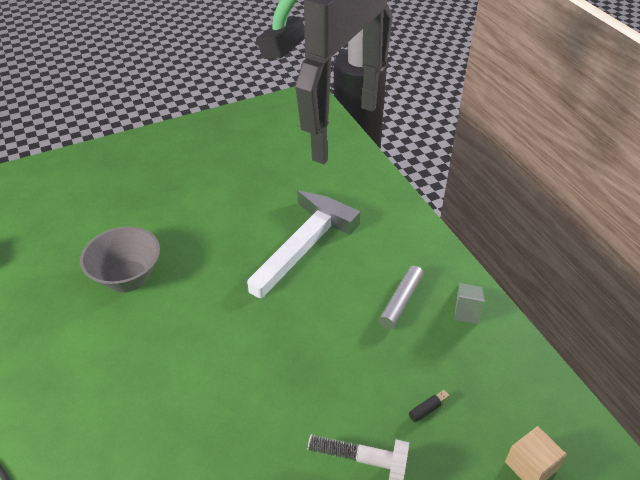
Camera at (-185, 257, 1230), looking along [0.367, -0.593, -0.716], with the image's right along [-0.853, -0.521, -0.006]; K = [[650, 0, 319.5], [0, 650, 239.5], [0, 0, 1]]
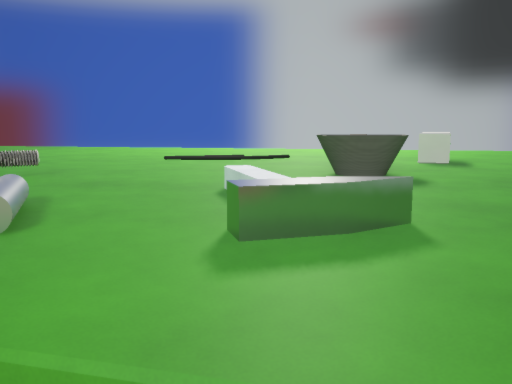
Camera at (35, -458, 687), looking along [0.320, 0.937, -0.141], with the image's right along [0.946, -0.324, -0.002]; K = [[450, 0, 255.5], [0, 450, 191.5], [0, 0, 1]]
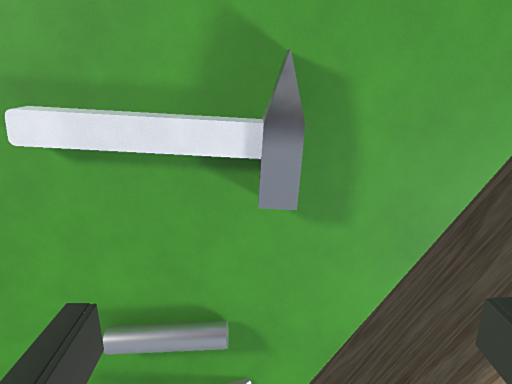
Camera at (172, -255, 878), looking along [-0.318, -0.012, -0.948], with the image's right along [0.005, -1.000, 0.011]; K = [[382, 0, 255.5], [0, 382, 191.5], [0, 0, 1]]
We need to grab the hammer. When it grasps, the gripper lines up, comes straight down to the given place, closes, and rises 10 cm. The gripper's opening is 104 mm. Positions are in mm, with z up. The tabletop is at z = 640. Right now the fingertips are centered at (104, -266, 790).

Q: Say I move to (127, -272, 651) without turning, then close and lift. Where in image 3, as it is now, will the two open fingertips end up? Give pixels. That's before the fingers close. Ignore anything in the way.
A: (193, 143) and (366, 141)

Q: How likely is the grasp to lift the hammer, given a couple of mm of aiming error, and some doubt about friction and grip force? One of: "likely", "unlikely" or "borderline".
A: unlikely

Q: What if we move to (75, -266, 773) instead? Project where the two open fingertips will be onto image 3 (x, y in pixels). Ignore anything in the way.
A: (130, 364) and (434, 360)

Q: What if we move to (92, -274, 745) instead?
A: (167, 277) and (428, 273)

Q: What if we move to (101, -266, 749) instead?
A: (141, 262) and (415, 259)
